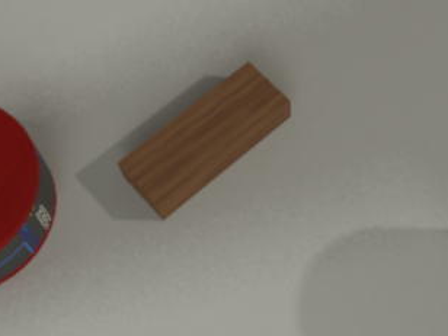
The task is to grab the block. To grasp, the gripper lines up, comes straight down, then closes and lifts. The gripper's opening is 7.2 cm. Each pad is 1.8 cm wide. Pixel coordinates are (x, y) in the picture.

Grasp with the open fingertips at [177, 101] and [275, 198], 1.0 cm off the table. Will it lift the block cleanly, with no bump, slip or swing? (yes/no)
yes
